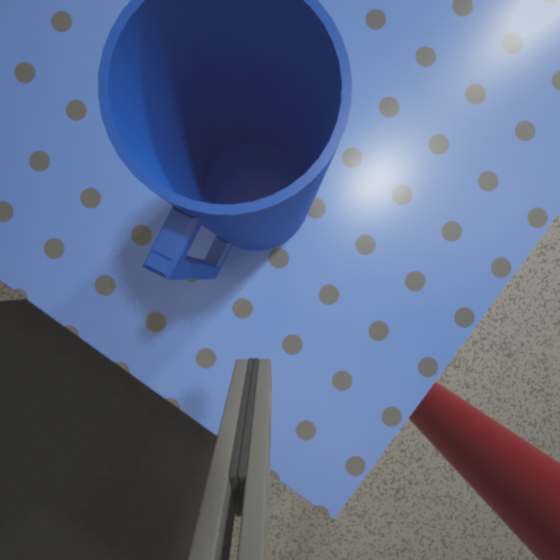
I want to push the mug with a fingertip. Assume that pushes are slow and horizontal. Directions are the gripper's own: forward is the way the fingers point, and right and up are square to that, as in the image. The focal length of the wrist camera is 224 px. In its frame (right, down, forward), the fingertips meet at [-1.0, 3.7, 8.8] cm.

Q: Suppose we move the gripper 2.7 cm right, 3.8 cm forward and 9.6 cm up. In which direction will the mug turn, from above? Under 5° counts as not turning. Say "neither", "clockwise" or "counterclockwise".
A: counterclockwise

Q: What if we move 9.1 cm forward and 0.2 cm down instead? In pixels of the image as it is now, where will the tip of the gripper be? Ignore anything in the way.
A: [265, 286]

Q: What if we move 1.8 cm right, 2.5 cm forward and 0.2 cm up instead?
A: [296, 332]

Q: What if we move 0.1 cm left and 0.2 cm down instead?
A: [253, 379]

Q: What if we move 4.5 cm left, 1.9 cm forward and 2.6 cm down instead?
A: [173, 385]
